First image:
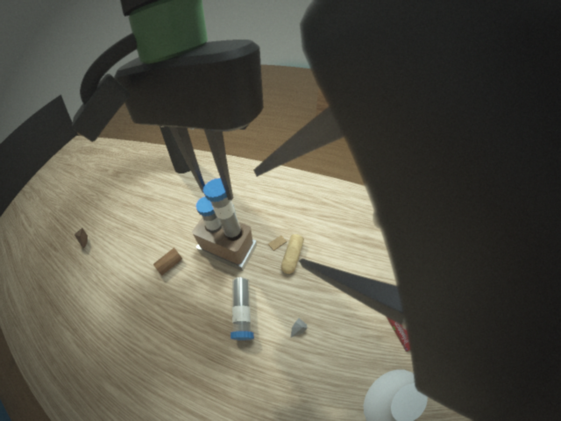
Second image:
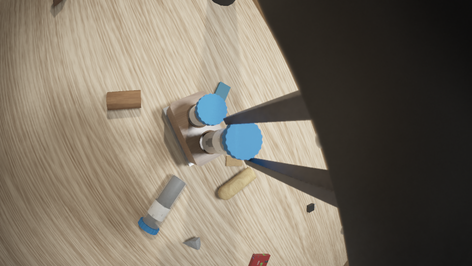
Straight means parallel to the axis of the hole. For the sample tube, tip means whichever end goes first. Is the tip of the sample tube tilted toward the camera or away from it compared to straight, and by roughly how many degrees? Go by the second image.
Away from the camera, 4°
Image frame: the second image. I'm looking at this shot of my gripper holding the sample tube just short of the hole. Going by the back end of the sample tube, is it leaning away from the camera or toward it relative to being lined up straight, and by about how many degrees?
Toward the camera, 4°
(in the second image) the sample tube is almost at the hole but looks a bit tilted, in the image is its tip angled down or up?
its tip is angled down.
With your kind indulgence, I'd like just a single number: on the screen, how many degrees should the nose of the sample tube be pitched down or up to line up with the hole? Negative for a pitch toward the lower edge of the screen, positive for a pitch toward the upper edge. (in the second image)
+2°
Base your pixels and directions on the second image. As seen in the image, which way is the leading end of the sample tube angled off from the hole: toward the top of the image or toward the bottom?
bottom
